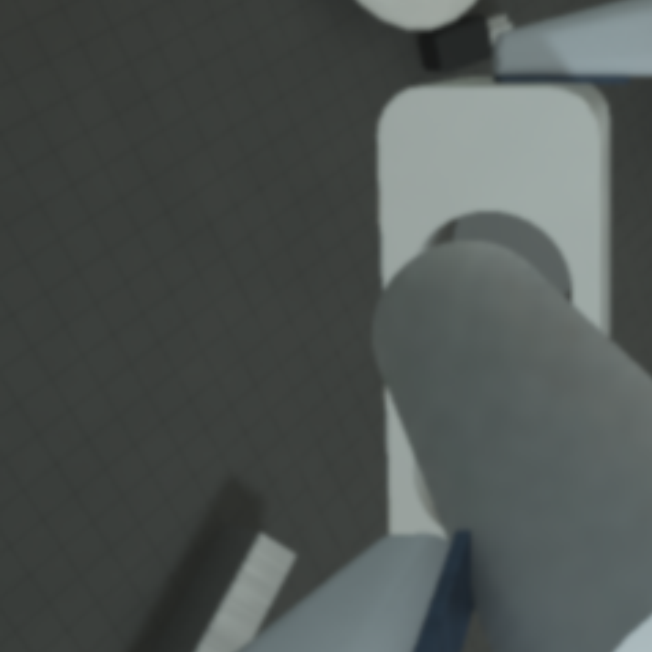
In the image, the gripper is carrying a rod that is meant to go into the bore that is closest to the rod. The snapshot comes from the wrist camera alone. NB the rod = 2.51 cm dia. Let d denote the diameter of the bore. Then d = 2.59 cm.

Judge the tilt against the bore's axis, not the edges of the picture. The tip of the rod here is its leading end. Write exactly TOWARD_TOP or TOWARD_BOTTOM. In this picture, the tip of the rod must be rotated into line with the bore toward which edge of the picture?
TOWARD_BOTTOM

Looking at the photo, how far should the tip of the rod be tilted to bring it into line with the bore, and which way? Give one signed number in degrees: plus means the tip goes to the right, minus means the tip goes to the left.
18°

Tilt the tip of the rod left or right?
Right
